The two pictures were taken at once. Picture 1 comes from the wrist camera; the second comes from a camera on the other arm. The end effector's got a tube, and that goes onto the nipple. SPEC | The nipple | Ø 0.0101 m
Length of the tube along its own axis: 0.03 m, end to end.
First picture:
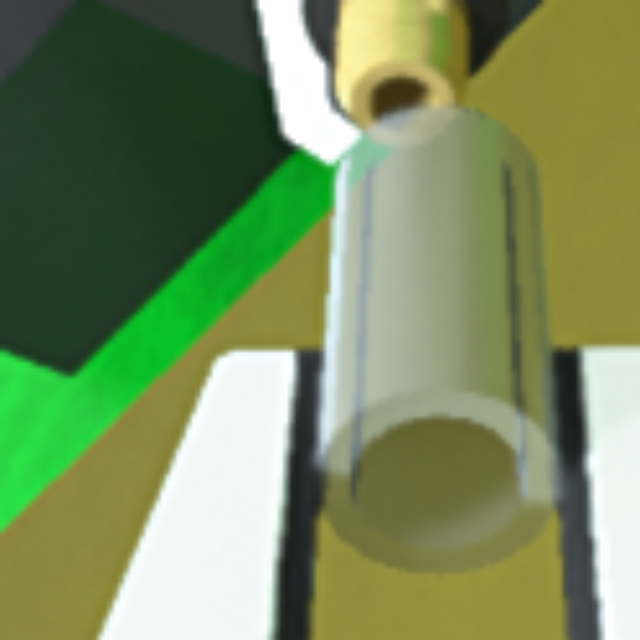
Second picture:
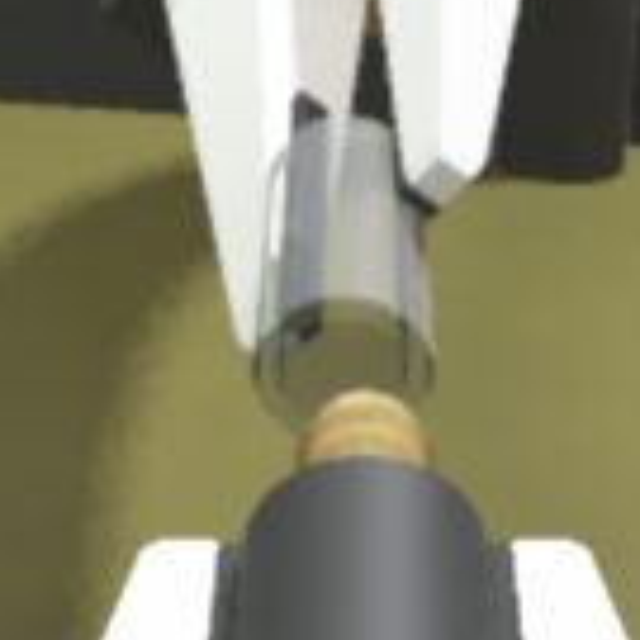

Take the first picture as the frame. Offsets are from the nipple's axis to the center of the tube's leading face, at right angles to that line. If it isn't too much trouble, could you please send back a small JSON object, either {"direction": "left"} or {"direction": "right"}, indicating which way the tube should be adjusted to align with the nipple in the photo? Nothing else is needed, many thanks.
{"direction": "left"}
